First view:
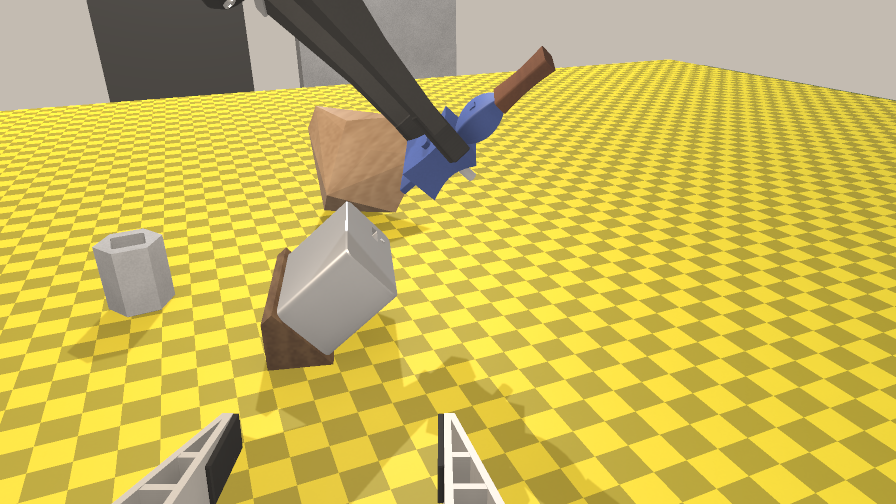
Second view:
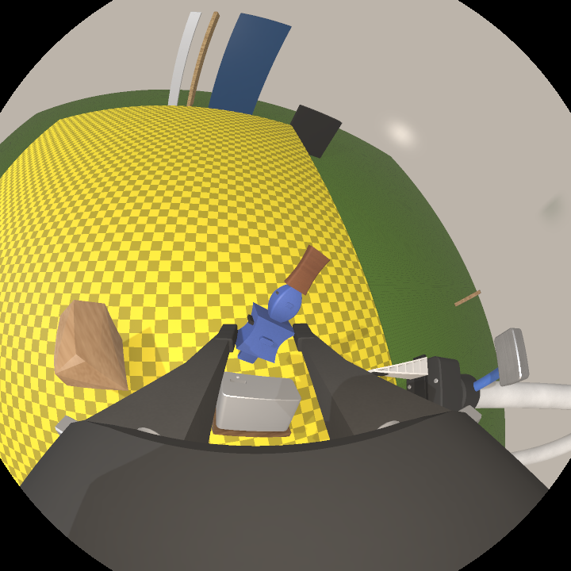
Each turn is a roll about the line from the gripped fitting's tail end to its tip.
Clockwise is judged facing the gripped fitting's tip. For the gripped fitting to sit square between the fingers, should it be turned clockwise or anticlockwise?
anticlockwise
